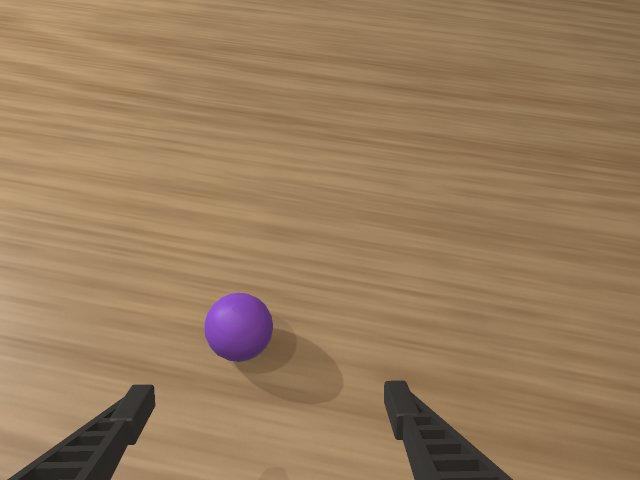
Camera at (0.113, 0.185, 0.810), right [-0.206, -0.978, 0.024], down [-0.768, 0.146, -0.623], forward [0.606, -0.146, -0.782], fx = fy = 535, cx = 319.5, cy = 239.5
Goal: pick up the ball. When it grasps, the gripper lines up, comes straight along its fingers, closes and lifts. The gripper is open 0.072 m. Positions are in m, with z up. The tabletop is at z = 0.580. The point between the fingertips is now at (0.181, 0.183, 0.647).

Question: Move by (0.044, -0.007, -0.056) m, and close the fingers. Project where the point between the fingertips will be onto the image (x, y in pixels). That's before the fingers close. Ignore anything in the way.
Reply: (277, 348)

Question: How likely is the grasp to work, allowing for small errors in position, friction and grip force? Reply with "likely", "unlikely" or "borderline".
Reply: unlikely
